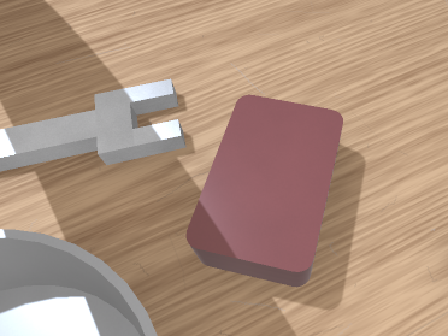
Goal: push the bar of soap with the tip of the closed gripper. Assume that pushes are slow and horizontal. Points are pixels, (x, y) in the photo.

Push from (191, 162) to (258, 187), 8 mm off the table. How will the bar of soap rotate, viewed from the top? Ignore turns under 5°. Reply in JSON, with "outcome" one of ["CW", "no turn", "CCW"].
{"outcome": "no turn"}

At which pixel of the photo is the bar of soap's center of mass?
(271, 185)

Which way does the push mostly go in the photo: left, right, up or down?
right
